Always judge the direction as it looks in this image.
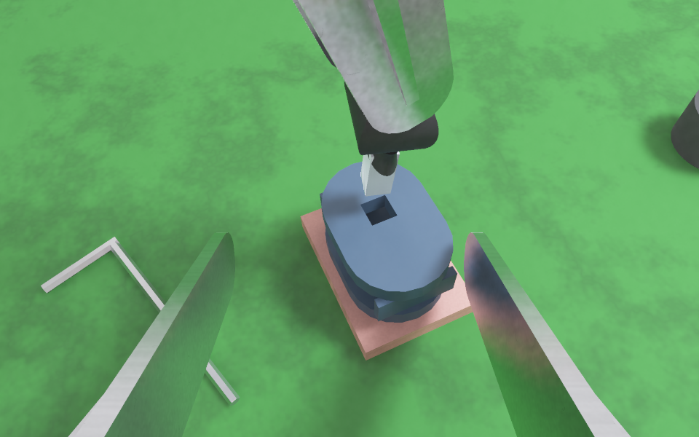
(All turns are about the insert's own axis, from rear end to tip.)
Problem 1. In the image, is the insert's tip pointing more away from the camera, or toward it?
Away
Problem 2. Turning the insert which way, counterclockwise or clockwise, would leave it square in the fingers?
Counterclockwise
